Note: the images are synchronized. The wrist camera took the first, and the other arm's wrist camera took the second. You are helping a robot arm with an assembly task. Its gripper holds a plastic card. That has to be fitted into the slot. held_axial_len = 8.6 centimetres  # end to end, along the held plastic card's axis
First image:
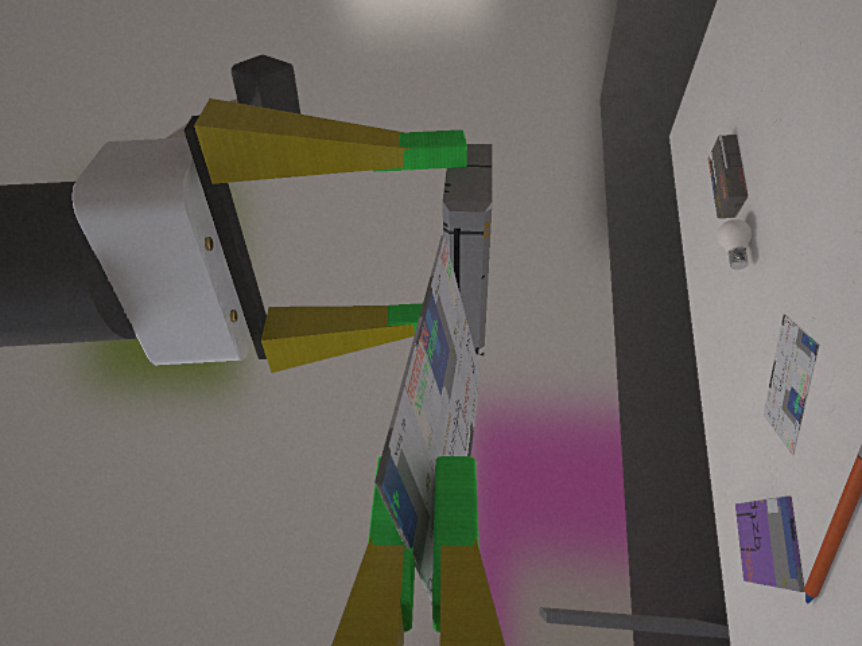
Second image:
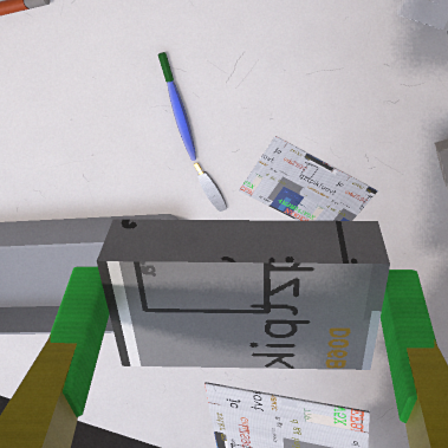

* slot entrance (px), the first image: [456, 293]
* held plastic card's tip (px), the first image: [462, 309]
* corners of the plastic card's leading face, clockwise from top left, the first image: [442, 239], [445, 239], [480, 369], [477, 370]
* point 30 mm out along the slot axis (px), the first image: [452, 353]
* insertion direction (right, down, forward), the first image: [0.08, -0.68, 0.73]
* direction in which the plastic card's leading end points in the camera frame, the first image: [0.15, -0.61, 0.77]
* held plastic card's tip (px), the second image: [283, 396]
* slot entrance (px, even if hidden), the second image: [242, 358]
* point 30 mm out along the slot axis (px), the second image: [244, 416]
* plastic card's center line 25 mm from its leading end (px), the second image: [287, 443]
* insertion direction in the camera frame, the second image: [-0.01, -0.84, -0.55]
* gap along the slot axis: 2.3 cm
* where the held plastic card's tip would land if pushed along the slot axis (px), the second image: [285, 350]
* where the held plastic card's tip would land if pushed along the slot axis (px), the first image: [465, 265]
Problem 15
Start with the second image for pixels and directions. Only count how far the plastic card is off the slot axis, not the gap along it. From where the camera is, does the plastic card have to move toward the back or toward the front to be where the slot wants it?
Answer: front
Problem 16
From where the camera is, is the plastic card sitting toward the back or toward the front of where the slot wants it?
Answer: back
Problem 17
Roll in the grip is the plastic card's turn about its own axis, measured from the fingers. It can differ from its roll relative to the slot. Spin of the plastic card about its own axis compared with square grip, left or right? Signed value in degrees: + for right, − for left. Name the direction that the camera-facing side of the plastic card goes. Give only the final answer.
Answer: -13
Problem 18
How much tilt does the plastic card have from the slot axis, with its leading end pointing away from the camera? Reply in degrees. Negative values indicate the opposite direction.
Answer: +4
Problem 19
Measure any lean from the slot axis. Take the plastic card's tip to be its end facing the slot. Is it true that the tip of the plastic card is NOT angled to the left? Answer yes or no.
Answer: no
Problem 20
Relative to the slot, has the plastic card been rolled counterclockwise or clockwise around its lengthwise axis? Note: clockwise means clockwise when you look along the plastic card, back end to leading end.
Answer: counterclockwise
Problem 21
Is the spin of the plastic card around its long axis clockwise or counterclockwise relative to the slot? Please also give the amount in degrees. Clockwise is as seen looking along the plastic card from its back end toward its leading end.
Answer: counterclockwise, 13°
